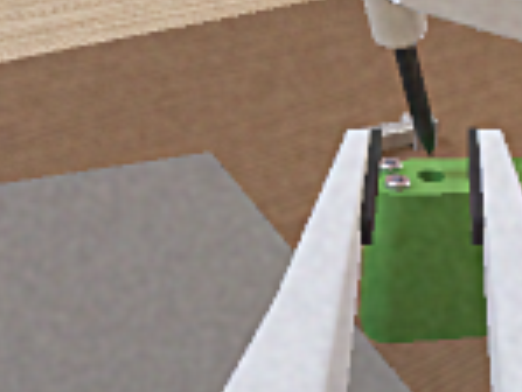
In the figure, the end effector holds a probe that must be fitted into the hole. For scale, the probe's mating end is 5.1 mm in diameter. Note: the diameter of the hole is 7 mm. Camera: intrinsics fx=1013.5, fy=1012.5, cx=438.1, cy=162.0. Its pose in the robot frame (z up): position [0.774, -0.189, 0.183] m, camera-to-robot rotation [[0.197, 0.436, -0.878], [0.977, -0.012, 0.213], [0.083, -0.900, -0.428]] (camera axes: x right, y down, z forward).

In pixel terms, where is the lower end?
(431, 156)
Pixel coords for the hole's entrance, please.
(431, 176)
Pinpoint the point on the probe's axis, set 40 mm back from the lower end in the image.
(396, 14)
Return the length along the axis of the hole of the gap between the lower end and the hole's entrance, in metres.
0.0048 m
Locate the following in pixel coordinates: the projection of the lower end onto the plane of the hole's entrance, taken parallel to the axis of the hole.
(429, 173)
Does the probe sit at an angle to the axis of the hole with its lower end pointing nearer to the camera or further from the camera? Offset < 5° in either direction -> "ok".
Further
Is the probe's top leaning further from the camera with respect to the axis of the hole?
No
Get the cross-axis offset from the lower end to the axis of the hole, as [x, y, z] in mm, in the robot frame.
[1.3, 0.1, 0.0]
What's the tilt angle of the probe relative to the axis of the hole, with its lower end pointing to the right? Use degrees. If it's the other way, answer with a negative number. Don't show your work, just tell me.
15
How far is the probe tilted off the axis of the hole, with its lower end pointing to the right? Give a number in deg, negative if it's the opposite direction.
15
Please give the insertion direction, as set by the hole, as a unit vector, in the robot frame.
[0.00, 0.00, -1.00]
